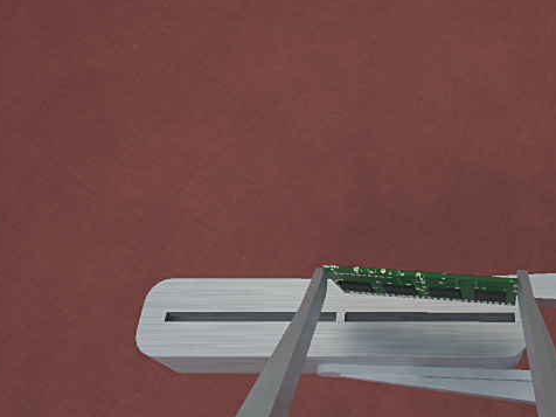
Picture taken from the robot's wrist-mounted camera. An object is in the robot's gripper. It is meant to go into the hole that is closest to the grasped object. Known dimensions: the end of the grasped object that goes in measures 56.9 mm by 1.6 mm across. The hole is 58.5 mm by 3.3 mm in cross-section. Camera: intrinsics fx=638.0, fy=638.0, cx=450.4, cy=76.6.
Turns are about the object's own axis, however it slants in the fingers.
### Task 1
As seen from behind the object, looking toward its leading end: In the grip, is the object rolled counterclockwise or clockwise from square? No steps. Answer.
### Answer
clockwise

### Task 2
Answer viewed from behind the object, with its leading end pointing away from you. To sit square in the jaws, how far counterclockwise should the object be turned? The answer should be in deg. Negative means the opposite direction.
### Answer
4

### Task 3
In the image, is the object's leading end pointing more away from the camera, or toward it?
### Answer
away

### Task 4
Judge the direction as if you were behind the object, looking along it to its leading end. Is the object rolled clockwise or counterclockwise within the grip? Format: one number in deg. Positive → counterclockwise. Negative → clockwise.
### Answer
-4
